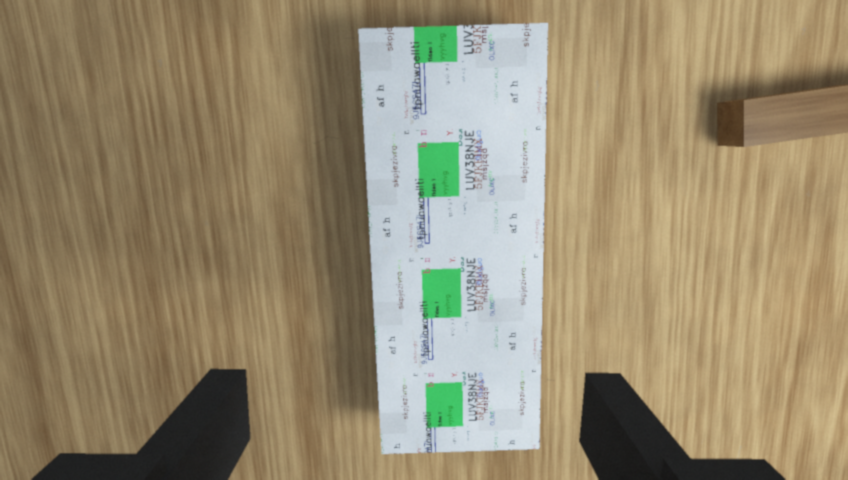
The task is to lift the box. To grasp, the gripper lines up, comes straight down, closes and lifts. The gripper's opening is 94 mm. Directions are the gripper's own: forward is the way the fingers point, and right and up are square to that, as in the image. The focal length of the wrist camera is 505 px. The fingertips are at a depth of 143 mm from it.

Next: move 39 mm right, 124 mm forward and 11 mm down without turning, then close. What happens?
A finger hits the box on the way in.
